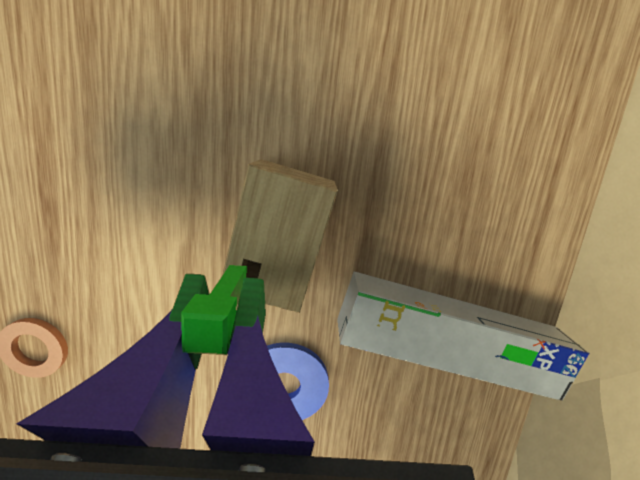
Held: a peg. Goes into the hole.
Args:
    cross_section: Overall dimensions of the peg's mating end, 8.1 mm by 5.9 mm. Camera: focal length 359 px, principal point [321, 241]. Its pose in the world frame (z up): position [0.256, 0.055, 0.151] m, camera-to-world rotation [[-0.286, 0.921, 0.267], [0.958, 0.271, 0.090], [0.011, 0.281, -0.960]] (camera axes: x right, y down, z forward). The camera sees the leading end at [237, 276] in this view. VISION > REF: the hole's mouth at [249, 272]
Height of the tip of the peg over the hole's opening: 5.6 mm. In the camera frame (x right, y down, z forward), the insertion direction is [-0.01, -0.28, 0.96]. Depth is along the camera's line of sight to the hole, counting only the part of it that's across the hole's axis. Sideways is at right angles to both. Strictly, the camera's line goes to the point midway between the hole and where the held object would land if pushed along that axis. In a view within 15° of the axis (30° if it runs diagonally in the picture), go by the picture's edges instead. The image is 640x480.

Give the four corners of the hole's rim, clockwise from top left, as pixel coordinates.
[243, 258], [262, 263], [256, 285], [237, 280]

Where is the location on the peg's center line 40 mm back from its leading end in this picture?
[203, 336]

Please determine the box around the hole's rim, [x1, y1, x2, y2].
[237, 258, 262, 285]

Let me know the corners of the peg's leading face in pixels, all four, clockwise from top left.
[229, 264], [246, 266], [245, 287], [229, 286]

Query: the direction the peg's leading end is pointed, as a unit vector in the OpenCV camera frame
[-0.01, -0.28, 0.96]

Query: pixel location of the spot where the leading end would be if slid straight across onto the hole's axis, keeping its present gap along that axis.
[246, 277]

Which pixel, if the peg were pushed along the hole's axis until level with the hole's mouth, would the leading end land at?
[240, 270]

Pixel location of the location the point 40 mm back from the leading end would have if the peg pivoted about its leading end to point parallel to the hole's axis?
[203, 336]

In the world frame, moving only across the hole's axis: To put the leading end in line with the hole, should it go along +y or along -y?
+y

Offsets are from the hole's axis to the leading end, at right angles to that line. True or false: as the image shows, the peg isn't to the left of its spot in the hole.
False

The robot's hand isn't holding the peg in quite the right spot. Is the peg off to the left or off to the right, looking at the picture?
It's off to the left.

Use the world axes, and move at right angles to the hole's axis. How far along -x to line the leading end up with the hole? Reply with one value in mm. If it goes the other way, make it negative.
0

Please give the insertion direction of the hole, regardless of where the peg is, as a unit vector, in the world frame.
[0.00, 0.00, -1.00]

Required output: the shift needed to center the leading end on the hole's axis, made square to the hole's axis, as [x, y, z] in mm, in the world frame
[-0.3, 3.3, 0.0]

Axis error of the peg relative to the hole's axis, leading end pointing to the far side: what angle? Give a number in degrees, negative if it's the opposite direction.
0

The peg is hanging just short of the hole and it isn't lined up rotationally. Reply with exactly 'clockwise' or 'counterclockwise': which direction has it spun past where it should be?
counterclockwise

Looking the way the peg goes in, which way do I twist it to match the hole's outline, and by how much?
Clockwise, 12°

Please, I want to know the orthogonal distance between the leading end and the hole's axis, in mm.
3 mm
